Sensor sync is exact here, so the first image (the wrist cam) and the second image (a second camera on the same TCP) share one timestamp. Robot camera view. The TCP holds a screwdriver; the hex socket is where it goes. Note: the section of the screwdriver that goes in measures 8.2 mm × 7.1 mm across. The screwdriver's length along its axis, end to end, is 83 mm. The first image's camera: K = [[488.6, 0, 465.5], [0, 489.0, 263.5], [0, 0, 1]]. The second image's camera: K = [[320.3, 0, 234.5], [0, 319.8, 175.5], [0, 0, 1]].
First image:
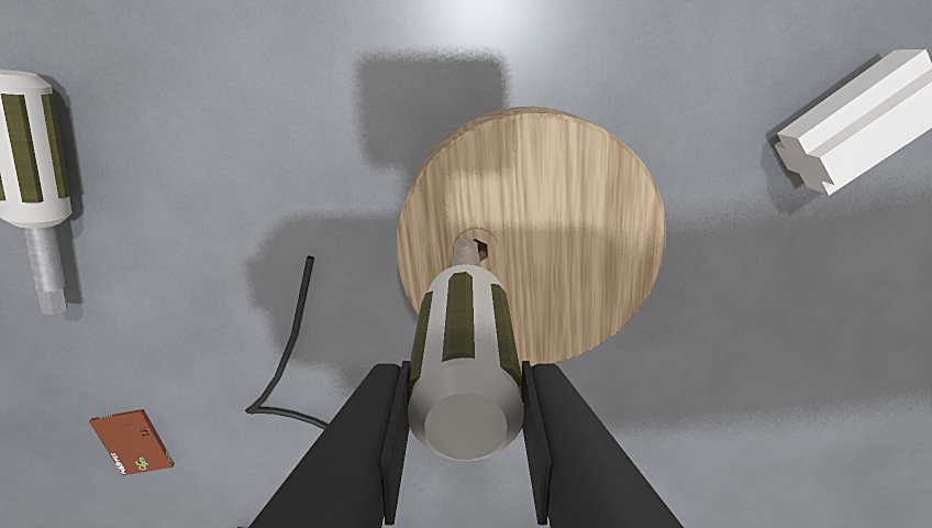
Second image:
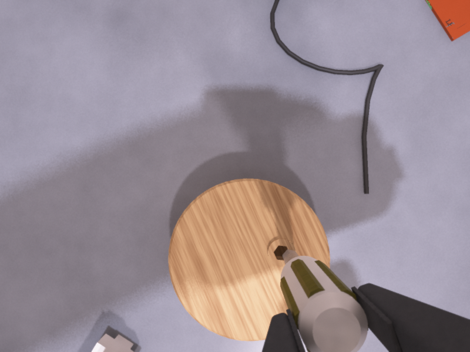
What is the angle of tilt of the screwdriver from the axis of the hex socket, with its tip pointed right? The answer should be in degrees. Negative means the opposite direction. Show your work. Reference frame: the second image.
Tip at (289, 256)
50 mm back along its center line: (310, 288)
If it were straight, that would be at (307, 286)
The difference has a component of 2.5 px right
At about 2.73 px/mm, that's 2.5 / 2.73 = 0.9 mm
Its rear end leans asin(0.9 / 50) = 1° that way, so its tip points left
Final answer: -1
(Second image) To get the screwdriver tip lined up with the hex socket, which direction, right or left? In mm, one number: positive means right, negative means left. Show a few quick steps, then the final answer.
Tip at (289, 256), hex socket at (281, 253)
Gap along the axis ≈ 3.1 mm
Pushed straight in, it lands at (289, 255)
Its miss has a component of 7.2 px right
Scale that way ≈ 1.88 px/mm
Offset = 7.2 / 1.88 = 3.8 mm
Final answer: -3.8
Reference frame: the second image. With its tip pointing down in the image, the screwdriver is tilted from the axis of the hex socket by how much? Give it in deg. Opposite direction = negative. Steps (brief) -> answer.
Tip at (289, 256)
50 mm back along its center line: (310, 288)
If it were straight, that would be at (307, 286)
The difference has a component of 2.6 px down in the image
At about 2.73 px/mm, that's 2.6 / 2.73 = 1.0 mm
Its rear end leans asin(1.0 / 50) = 1° that way, so its tip points up in the image
Final answer: -1
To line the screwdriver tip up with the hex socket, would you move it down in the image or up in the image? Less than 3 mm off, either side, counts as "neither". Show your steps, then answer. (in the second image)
Tip at (289, 256), hex socket at (281, 253)
Gap along the axis ≈ 3.1 mm
Pushed straight in, it lands at (289, 255)
Its miss has a component of 2.1 px down in the image
Scale that way ≈ 1.88 px/mm
Offset = 2.1 / 1.88 = 1.1 mm
Final answer: neither
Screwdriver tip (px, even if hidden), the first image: (465, 248)
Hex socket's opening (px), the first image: (475, 251)
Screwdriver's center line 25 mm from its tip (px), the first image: (465, 279)
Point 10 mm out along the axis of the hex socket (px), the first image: (476, 263)
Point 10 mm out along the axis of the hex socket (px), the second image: (283, 257)
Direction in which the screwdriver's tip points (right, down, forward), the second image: [0.02, 0.01, 1.00]
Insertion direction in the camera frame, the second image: [0.04, 0.03, 1.00]
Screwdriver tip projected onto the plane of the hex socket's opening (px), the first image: (465, 244)
